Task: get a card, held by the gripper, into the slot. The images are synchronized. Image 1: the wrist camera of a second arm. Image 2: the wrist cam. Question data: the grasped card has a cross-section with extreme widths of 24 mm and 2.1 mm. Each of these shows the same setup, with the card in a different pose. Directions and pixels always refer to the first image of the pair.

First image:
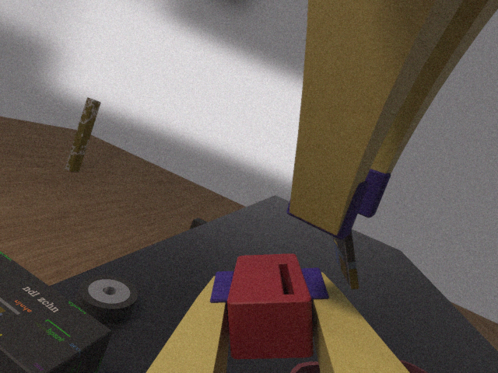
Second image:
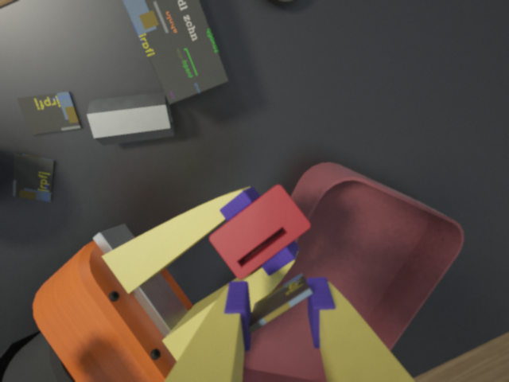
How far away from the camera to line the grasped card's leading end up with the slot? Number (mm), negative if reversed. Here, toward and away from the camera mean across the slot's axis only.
2

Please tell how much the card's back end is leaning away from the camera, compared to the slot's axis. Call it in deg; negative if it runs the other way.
2

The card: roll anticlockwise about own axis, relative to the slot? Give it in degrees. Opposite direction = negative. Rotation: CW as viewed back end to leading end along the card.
-4

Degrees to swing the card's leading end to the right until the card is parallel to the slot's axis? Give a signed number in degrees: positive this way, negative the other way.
-6
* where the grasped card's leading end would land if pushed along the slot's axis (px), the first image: (346, 280)
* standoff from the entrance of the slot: 2 mm

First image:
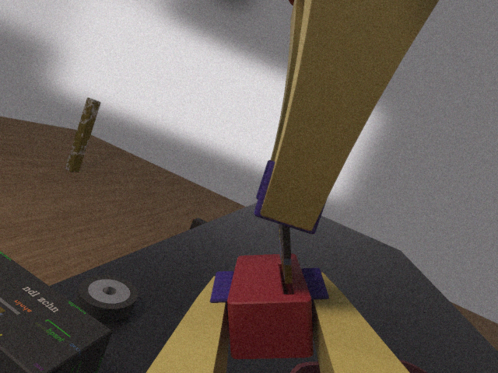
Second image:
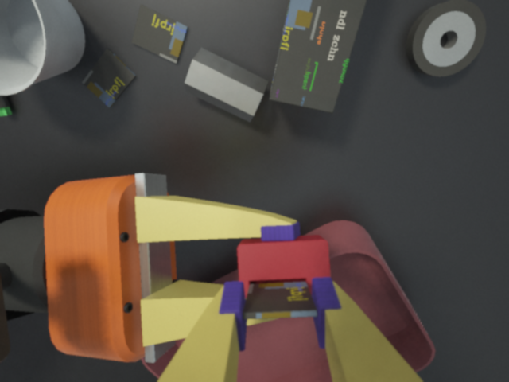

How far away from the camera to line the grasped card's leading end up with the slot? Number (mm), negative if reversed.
0

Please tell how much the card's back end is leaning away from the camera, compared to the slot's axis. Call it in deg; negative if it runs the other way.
0

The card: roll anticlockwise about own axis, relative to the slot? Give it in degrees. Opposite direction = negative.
0

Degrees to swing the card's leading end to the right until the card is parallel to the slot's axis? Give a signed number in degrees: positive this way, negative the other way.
0
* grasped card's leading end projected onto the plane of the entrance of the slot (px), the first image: (285, 276)
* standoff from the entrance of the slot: 3 mm
